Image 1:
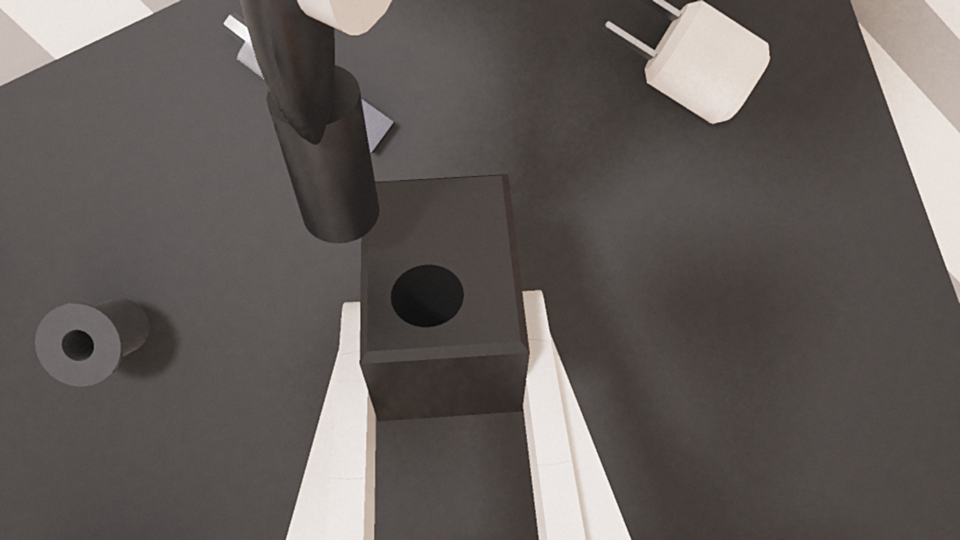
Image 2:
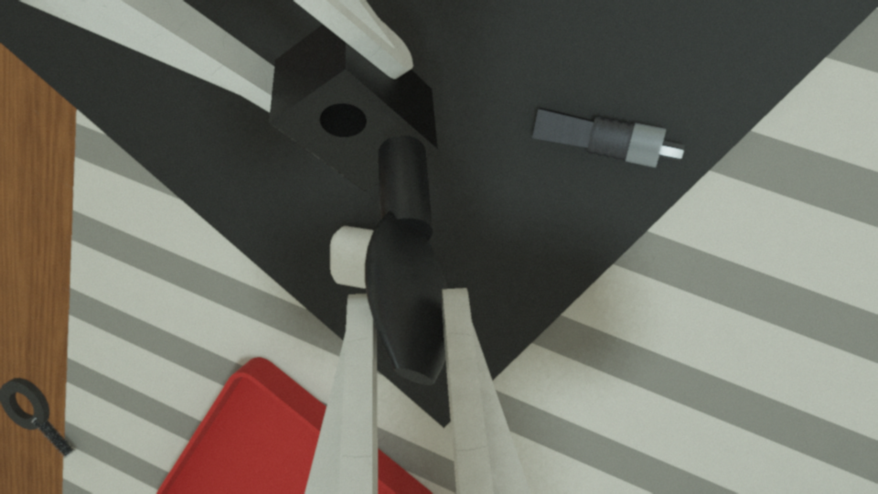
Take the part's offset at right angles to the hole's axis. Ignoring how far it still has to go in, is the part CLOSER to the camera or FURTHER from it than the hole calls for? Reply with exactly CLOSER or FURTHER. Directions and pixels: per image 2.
CLOSER
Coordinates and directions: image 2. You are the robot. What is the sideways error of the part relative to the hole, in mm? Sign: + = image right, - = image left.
+14.1 mm
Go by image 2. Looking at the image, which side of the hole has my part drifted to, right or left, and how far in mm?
Right, 14.1 mm
